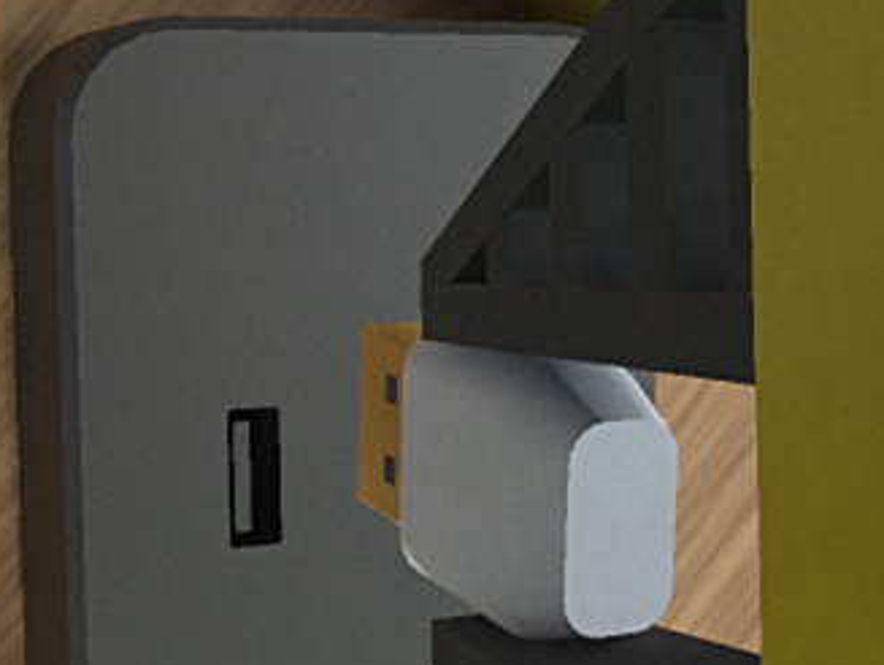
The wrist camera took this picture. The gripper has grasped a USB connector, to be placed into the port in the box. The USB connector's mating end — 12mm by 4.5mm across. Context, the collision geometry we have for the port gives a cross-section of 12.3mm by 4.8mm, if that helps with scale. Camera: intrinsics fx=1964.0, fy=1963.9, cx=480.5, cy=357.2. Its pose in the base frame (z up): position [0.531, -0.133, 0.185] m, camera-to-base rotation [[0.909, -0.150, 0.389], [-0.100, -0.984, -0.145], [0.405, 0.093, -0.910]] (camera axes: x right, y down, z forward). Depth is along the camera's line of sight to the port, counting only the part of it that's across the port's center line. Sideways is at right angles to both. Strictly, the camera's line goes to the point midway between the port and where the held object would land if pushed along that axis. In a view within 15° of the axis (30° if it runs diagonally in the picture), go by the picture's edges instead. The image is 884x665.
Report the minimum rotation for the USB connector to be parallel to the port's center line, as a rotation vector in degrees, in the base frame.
[-5, -1, 0]
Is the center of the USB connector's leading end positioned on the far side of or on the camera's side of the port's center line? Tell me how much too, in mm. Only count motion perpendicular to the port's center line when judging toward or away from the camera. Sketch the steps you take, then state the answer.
Leading end at [389, 410], port at [254, 477]
Gap along the axis ≈ 40.8 mm
Pushed straight in, it lands at [217, 354]
Its miss has a component of 82.2 px towards the camera
Scale that way ≈ 11.02 px/mm
Offset = 82.2 / 11.02 = 7.5 mm
=> 7.5 mm to the camera's side
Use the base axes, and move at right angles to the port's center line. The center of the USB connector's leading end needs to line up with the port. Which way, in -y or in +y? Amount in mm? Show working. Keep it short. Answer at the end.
Move down in the image ≈ 8.6 mm, along [-0.51, -0.86, 0.00]
Move away from the camera ≈ 7.5 mm, along [0.86, -0.51, 0.00]
y: 8.6 × -0.86 + 7.5 × -0.51 = -11.2 mm
=> 11.2 mm -y
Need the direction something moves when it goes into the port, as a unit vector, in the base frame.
[0.00, 0.00, -1.00]
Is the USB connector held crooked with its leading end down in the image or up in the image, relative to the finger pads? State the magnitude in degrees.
8° up
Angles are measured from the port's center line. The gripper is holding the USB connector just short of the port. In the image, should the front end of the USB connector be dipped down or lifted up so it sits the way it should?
down
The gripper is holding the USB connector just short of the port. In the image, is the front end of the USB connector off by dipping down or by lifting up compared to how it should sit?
up
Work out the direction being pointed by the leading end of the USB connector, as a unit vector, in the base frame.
[-0.01, 0.08, -1.00]
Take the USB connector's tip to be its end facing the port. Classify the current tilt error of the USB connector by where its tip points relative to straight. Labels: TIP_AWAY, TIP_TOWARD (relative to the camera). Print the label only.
TIP_TOWARD
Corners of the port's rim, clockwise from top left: [226, 409], [279, 406], [282, 544], [230, 549]
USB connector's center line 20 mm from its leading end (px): [521, 477]
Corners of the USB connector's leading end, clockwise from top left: [359, 323], [421, 320], [418, 494], [356, 499]
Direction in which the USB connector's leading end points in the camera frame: [-0.42, -0.17, 0.89]
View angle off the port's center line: 19°
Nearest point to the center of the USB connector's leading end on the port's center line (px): [433, 565]
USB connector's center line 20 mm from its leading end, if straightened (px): [514, 450]
